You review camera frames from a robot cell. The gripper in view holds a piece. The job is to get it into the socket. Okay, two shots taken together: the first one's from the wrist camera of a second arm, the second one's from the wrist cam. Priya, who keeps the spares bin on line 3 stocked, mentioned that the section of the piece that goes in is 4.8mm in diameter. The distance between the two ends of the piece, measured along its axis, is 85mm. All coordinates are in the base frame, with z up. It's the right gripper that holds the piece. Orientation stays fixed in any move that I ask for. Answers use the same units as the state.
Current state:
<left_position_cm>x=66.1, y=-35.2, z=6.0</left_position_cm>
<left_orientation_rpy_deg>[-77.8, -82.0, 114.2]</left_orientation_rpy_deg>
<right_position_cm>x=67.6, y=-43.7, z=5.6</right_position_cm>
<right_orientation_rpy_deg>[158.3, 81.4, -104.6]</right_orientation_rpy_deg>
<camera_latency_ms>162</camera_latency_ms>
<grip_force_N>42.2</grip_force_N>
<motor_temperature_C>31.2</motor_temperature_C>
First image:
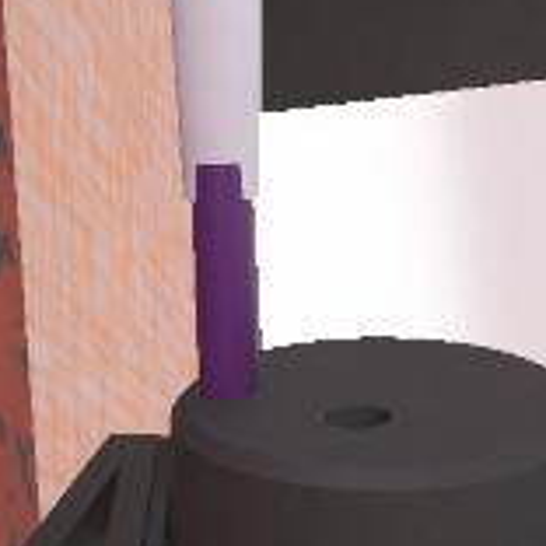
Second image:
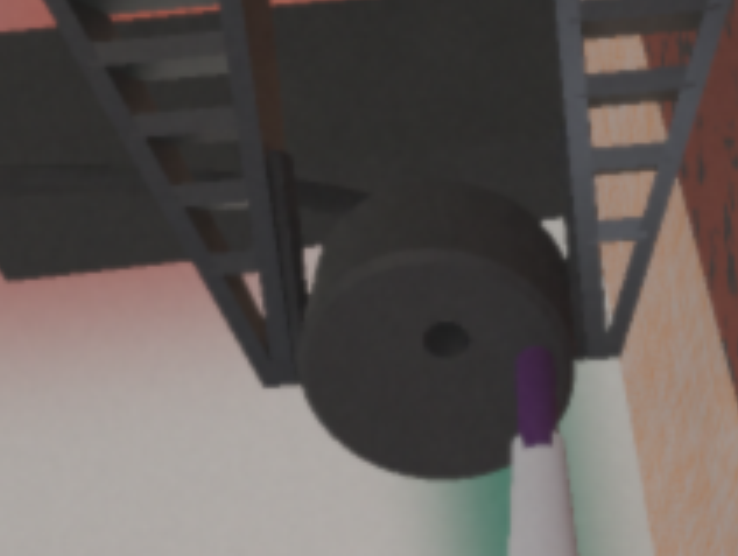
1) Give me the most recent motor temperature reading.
31.2 C
